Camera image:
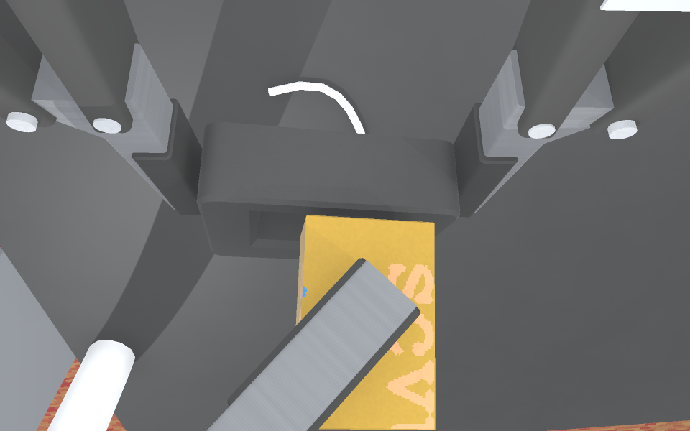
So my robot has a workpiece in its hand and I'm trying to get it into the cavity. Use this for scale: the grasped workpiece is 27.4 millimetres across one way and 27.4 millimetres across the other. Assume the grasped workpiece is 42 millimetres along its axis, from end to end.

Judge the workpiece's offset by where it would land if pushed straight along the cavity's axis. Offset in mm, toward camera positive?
16 mm

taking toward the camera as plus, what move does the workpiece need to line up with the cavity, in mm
-16 mm

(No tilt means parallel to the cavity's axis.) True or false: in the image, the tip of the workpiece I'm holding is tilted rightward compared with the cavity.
True

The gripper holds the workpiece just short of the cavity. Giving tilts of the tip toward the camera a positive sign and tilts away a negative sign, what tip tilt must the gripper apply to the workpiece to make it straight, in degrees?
-8°

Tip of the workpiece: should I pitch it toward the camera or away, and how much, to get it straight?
Away, 8°

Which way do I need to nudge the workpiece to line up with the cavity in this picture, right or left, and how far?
Left, 13 mm

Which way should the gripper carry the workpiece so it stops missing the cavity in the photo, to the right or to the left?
It should carry it to the left.
